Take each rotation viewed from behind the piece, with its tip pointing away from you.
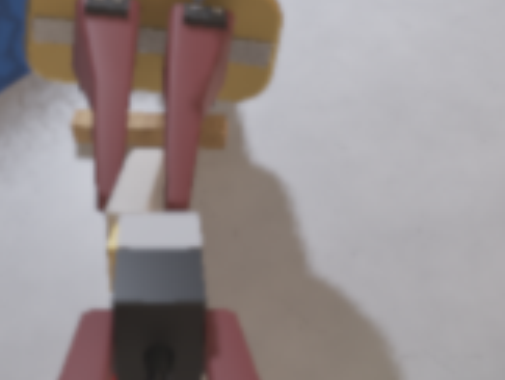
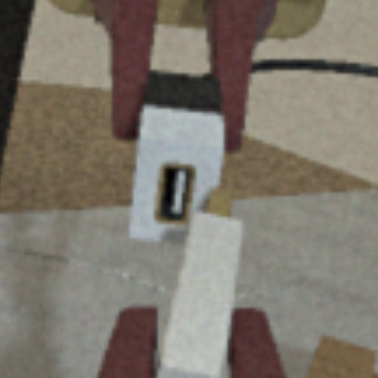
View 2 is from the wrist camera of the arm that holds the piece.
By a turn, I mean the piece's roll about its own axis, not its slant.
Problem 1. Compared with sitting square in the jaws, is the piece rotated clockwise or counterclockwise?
clockwise

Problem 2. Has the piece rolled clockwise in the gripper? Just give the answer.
yes
